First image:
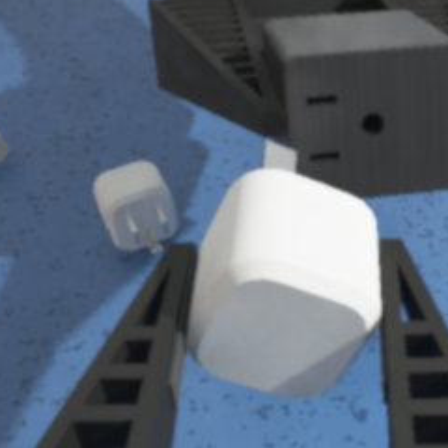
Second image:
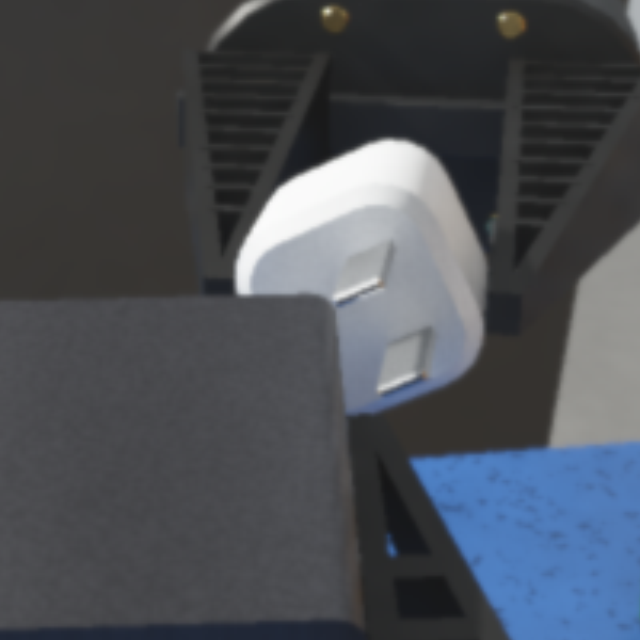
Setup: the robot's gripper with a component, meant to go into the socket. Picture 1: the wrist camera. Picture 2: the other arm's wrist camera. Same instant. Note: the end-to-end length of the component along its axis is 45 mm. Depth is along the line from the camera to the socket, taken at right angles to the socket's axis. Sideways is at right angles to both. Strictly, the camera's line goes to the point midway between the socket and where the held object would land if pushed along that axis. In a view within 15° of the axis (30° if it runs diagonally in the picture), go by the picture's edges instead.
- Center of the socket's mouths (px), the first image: x=346, y=126
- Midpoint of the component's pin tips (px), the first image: x=290, y=180
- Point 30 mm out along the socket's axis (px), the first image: x=374, y=169
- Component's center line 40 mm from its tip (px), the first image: x=282, y=320
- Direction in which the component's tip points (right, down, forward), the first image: [-0.01, -0.65, 0.76]
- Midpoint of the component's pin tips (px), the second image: x=342, y=355
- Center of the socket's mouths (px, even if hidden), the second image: x=218, y=414
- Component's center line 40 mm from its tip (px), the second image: x=373, y=259
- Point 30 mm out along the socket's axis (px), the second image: x=218, y=260
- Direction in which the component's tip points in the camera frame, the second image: [-0.15, 0.37, -0.92]
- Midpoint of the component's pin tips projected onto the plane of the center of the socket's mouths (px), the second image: x=351, y=445
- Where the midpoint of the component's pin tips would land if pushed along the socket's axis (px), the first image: x=281, y=156
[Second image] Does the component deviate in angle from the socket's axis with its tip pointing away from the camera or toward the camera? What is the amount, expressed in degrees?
Toward, 18°
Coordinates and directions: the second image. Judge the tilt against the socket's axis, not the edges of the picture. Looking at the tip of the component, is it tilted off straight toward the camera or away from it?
Toward
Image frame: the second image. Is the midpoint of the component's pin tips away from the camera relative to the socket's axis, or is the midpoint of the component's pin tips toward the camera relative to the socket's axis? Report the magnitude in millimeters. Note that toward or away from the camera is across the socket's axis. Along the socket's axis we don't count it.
Away, 6 mm
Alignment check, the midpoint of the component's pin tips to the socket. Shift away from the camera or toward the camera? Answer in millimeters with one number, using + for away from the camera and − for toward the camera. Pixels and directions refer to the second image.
-6
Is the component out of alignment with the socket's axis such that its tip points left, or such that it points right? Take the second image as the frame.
Left
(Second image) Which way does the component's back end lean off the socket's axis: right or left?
Right
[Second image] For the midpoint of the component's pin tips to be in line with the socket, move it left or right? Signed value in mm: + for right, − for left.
-15
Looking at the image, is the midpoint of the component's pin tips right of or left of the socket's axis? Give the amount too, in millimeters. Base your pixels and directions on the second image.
Right, 15 mm
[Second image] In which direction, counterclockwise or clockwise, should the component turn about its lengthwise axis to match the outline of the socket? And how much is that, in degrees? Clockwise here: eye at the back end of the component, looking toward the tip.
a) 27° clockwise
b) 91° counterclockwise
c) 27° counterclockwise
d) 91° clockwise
c
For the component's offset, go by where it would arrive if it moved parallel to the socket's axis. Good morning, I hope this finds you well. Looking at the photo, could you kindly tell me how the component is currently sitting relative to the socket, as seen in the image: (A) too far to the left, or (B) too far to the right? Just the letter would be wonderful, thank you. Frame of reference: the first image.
A
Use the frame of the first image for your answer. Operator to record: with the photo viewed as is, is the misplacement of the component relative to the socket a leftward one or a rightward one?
Leftward
